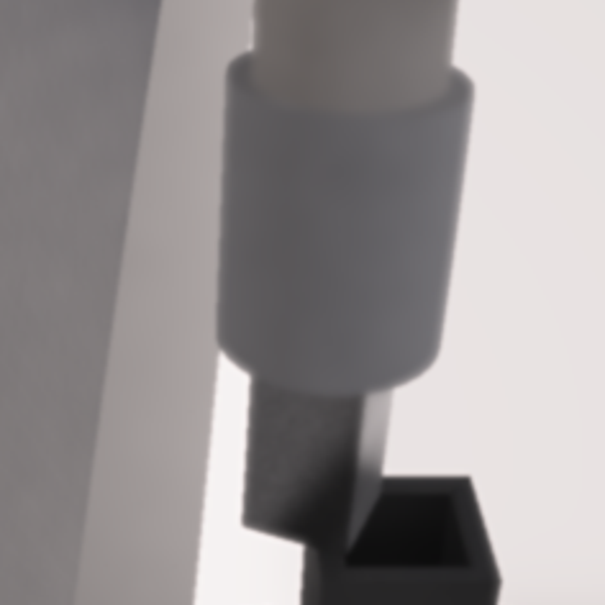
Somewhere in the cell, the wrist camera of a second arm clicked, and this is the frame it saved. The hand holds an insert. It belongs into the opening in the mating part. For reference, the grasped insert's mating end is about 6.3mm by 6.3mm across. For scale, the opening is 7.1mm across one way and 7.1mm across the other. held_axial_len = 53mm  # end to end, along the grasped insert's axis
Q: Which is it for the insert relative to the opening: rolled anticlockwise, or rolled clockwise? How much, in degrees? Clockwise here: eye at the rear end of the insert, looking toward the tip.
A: Clockwise, 24°
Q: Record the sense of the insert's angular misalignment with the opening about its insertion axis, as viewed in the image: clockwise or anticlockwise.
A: clockwise
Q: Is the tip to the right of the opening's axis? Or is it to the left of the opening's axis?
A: Left
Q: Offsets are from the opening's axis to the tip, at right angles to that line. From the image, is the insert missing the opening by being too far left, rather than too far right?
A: Yes
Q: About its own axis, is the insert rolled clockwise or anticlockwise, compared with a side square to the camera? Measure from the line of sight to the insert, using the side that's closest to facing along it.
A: Clockwise
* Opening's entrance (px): [400, 526]
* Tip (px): [311, 513]
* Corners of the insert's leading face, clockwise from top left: [280, 471], [379, 498], [345, 559], [240, 528]
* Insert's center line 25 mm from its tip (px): [350, 92]
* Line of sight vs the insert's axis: 53°
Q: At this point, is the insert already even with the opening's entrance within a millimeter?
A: Yes
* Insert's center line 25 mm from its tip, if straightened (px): [335, 90]
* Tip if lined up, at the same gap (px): [402, 515]
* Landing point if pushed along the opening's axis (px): [310, 523]
